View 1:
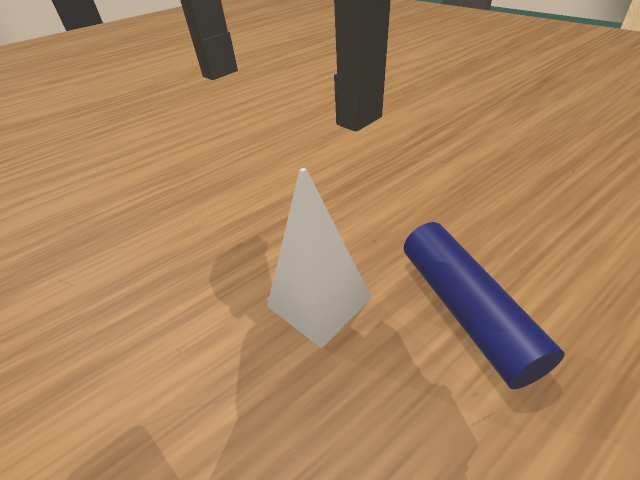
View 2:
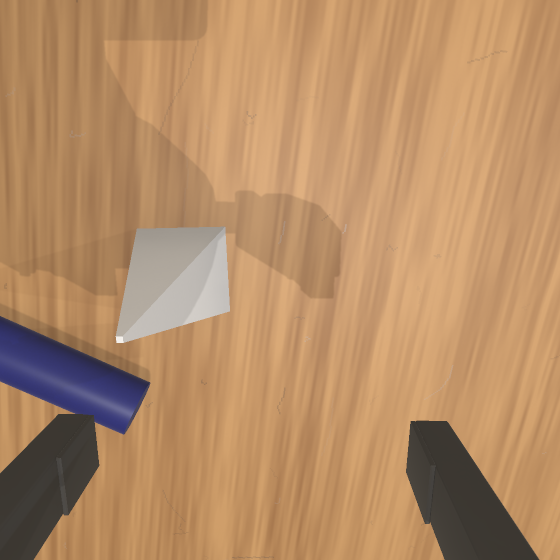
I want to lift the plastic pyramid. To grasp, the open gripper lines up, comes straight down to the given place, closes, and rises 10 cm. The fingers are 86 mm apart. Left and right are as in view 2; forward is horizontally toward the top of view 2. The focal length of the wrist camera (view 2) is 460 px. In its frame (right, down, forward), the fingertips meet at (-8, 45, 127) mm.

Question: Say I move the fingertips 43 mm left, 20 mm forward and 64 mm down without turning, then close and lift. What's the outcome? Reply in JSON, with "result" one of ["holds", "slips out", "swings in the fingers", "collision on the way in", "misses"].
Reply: {"result": "holds"}
